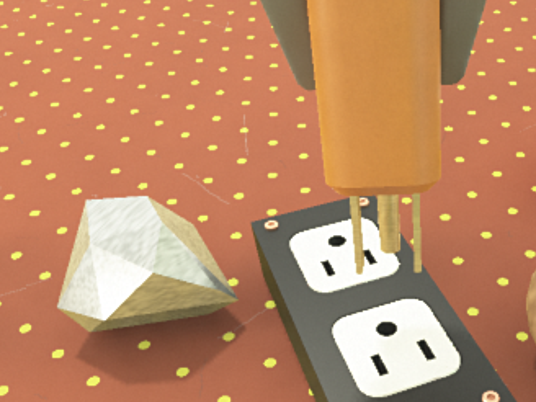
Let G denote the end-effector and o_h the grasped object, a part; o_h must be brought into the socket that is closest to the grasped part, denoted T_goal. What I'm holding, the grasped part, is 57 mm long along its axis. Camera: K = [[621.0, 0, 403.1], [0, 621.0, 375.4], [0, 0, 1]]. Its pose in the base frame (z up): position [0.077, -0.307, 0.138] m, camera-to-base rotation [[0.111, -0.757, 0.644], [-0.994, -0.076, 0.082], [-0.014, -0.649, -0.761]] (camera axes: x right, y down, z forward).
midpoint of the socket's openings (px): [395, 343]
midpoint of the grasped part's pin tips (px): [389, 260]
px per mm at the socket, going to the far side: 2.8
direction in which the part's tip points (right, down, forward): [0.04, 0.85, 0.52]
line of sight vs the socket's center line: 43°
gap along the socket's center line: 25 mm
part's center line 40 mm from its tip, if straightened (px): [382, 83]
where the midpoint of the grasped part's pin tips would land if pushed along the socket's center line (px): [392, 337]
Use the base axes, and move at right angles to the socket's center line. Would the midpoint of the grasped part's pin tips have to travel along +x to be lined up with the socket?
no
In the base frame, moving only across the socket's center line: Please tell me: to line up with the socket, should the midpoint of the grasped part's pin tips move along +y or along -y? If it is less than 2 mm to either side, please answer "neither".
neither
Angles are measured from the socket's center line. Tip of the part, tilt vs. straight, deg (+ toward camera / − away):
18°
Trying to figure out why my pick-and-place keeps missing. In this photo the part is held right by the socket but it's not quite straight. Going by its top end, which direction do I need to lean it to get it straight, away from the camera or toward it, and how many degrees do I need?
Toward the camera, 18°
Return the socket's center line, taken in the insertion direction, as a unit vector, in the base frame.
[0.00, 0.00, -1.00]
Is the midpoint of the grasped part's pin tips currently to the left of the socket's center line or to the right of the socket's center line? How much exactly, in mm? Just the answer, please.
left, 1 mm
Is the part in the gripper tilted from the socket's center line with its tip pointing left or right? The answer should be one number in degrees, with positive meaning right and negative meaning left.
1
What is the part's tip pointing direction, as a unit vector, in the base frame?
[-0.30, -0.06, -0.95]
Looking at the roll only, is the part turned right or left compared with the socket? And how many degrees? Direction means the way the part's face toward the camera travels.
left, 23°
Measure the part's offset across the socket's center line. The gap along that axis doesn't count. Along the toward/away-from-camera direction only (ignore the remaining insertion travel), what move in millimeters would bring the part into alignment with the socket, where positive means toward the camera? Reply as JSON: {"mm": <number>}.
{"mm": 2}
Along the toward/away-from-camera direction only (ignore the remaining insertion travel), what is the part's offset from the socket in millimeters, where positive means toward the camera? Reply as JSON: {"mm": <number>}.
{"mm": -2}
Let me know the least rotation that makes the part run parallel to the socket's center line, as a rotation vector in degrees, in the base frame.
[3, -18, 0]
